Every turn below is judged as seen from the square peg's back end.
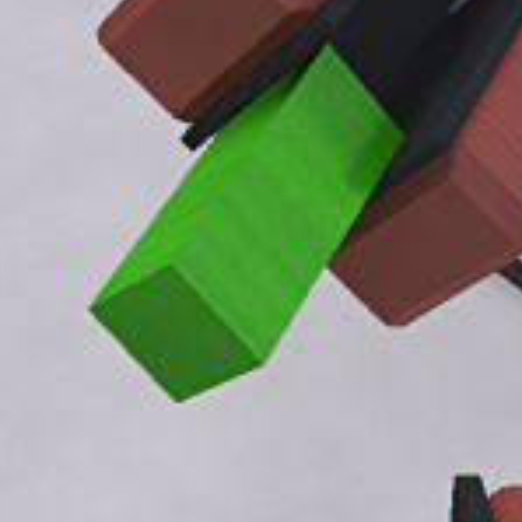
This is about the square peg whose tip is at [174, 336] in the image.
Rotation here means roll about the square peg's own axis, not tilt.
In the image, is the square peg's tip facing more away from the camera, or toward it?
Toward
